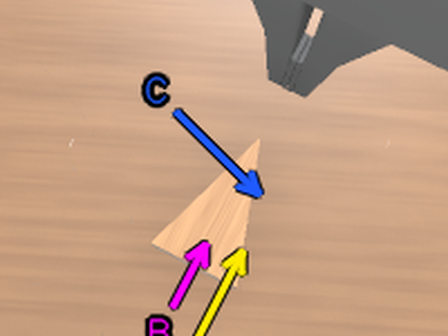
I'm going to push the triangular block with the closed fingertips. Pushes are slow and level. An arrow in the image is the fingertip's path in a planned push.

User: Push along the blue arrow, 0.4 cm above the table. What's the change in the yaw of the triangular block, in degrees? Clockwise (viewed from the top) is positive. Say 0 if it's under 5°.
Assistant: 42
